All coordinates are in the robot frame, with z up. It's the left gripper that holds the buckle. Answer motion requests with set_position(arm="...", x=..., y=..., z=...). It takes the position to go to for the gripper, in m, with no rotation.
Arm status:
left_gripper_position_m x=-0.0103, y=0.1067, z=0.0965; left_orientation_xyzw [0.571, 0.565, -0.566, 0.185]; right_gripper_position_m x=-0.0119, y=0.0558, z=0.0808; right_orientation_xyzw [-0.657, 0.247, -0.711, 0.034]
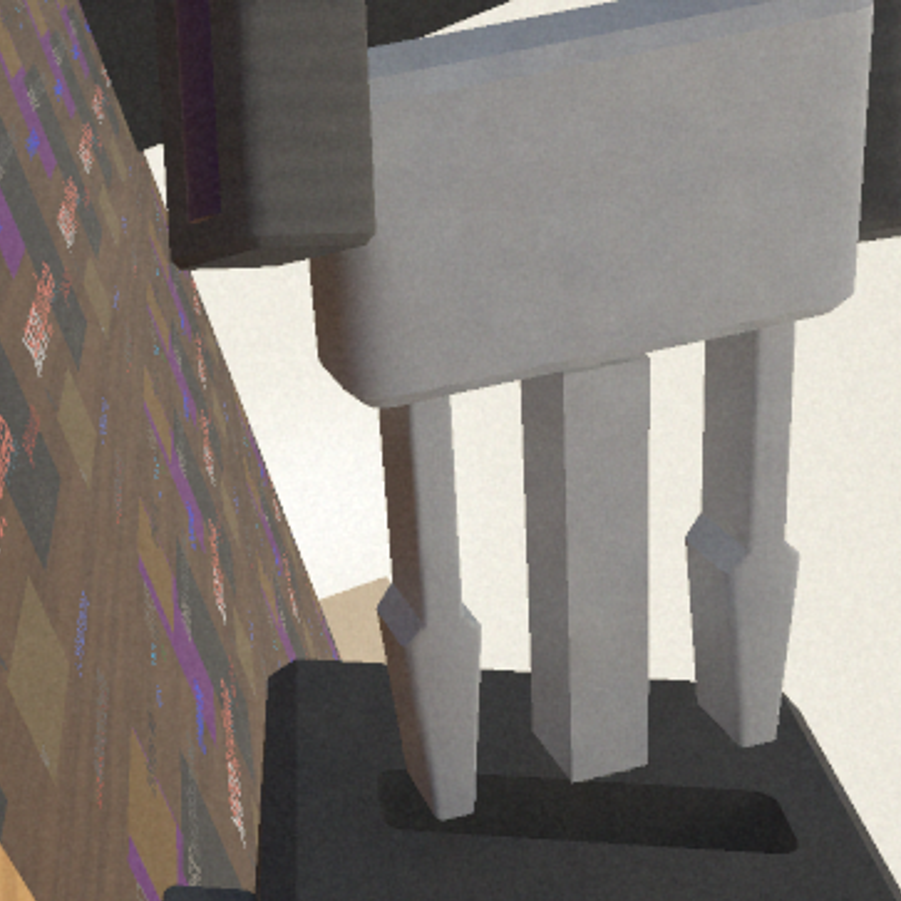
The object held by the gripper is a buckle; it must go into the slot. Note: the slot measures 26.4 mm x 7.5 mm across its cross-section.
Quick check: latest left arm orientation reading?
[0.571, 0.565, -0.566, 0.185]

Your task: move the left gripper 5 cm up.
set_position(arm="left", x=-0.0103, y=0.1067, z=0.1465)
